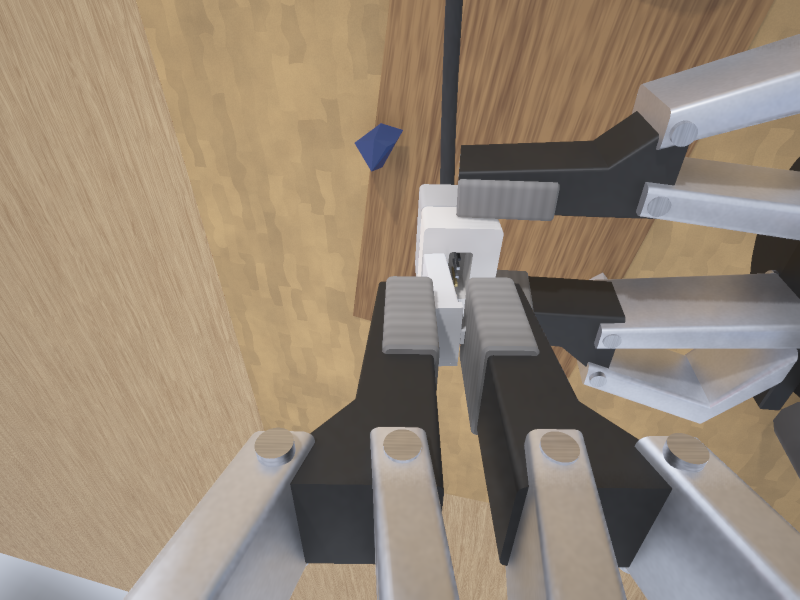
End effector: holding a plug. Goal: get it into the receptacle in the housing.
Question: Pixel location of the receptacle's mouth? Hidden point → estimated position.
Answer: (458, 276)

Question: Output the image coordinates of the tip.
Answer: (432, 277)

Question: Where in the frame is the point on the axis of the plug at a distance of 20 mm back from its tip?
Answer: (444, 327)

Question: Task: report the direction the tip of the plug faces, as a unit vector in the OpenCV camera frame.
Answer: [-0.05, -0.55, 0.83]

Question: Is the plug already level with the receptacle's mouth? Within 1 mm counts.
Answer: yes

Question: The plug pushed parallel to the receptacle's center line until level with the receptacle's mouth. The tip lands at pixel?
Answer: (432, 275)

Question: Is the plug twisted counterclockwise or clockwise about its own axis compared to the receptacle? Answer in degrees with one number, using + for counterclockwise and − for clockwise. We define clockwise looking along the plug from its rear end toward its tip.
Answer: 1

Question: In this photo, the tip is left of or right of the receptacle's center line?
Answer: left

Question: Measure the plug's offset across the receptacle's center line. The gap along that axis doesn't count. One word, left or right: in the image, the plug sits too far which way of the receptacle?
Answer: left

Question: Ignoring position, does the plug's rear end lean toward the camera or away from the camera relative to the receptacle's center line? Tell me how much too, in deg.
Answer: toward, 4°

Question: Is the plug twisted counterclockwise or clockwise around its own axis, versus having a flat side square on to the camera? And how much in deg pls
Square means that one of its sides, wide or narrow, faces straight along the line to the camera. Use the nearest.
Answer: clockwise, 14°

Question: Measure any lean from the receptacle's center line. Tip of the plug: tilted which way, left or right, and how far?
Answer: 3° to the left

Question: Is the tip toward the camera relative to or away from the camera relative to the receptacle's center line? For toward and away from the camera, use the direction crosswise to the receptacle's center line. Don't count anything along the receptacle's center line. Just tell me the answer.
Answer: toward

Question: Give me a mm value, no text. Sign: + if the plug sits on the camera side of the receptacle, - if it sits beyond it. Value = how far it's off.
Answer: 1.4

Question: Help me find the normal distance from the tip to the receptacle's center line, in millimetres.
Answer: 6.2 mm

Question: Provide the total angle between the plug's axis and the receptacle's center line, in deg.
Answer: 5°
